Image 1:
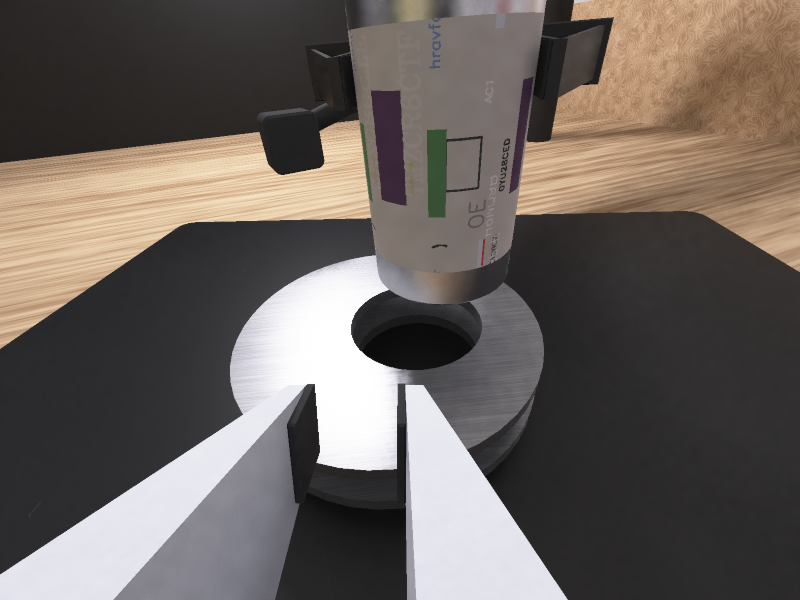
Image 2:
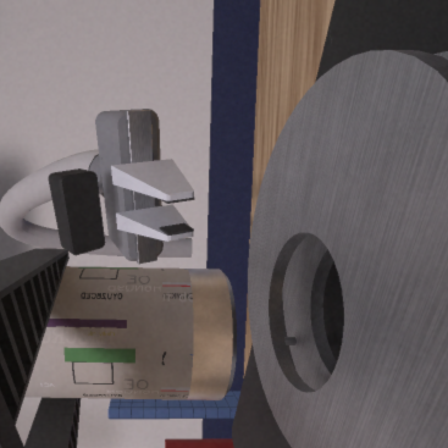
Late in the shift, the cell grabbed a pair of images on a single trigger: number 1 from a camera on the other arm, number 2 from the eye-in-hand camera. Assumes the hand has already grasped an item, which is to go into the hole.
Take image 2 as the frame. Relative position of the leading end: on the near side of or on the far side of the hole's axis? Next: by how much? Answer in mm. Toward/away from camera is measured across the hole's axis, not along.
far side, 7.9 mm
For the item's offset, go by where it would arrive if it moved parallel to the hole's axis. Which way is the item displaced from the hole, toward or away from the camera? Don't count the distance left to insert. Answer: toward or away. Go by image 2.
away
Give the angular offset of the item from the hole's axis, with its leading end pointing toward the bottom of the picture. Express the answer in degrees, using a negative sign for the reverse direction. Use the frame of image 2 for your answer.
1
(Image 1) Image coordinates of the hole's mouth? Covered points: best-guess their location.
(415, 321)
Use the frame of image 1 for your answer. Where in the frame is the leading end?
(441, 269)
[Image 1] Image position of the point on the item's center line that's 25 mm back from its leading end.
(441, 214)
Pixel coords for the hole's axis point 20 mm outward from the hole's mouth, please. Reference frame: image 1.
(414, 287)
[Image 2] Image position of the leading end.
(221, 333)
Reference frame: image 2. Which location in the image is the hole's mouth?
(297, 311)
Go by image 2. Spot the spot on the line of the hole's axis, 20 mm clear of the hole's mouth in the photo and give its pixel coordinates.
(248, 311)
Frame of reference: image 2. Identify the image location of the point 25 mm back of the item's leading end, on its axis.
(162, 332)
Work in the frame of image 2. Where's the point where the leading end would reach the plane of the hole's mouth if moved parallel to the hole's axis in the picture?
(289, 333)
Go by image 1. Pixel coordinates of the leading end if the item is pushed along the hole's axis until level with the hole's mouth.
(440, 322)
